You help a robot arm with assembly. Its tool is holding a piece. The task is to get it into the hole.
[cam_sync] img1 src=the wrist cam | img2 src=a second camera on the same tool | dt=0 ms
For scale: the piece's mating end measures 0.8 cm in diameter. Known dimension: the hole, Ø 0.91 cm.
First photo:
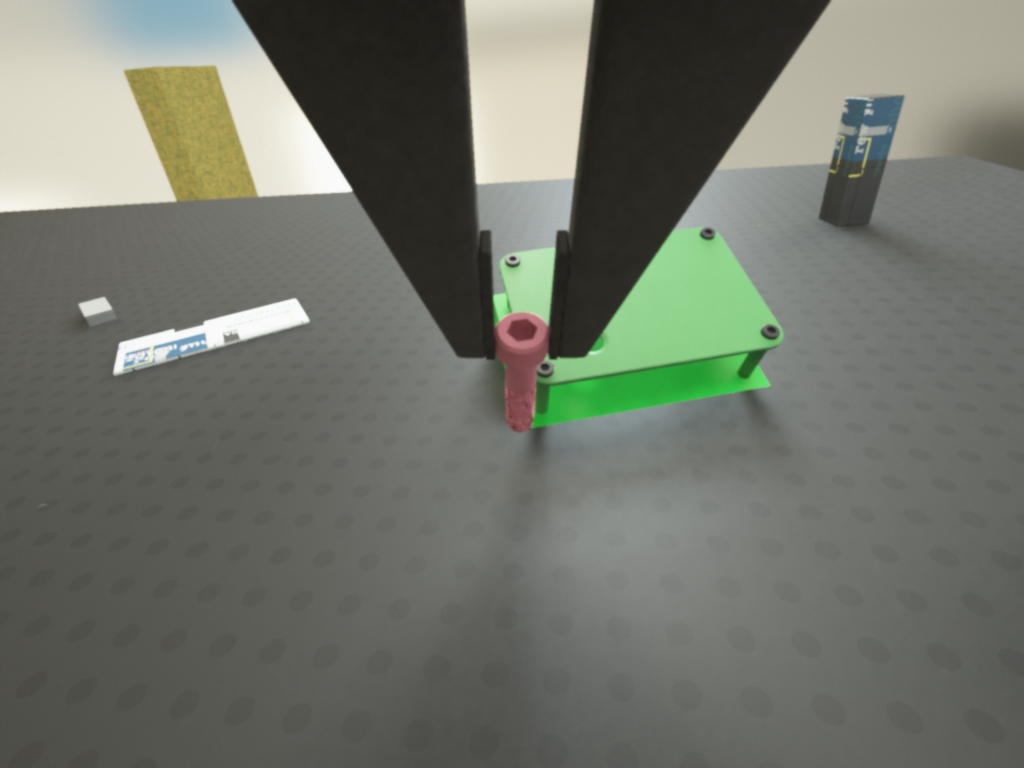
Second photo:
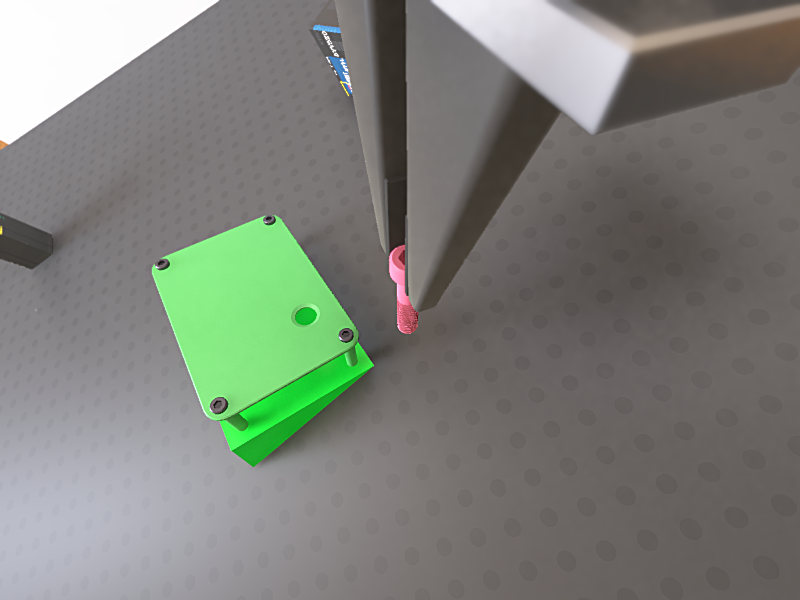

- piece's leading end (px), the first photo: [519, 421]
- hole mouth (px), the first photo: [591, 339]
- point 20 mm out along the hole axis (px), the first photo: [599, 298]
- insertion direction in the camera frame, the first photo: [0.00, 0.57, 0.82]
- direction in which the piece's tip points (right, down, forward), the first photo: [0.00, 0.57, 0.82]
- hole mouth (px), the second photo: [305, 315]
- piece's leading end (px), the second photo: [407, 325]
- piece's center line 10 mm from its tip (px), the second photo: [407, 311]
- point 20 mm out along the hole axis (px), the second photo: [294, 286]
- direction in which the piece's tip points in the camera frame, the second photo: [0.00, 0.57, 0.82]
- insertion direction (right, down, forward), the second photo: [0.00, 0.57, 0.82]
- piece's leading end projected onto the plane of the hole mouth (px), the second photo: [407, 334]
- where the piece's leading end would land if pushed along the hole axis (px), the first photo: [519, 432]

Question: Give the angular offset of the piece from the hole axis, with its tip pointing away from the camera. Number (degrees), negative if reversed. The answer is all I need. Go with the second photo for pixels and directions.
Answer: 0

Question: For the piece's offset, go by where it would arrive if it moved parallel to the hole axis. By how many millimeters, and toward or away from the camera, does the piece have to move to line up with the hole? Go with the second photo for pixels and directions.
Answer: 18.3 mm away from the camera.

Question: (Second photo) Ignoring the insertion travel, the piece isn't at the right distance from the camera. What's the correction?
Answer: Move it farther from the camera.
